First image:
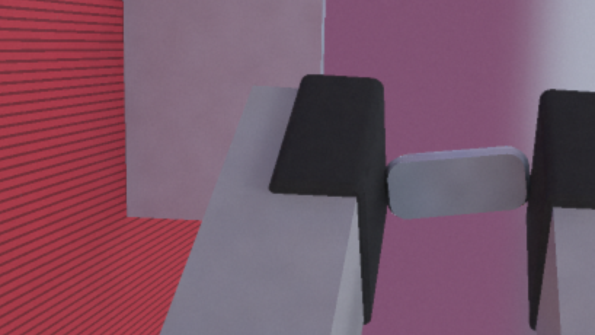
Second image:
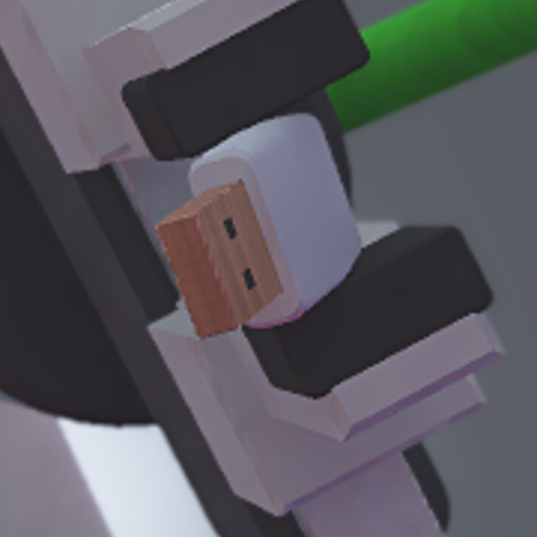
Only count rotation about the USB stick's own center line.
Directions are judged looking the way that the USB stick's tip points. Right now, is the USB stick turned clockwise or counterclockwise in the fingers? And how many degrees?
Counterclockwise, 8°
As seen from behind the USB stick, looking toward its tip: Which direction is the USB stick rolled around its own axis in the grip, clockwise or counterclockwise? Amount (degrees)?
Counterclockwise, 8°
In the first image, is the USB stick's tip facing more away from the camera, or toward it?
Away
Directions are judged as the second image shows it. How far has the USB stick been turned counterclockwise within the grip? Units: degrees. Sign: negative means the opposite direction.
-8
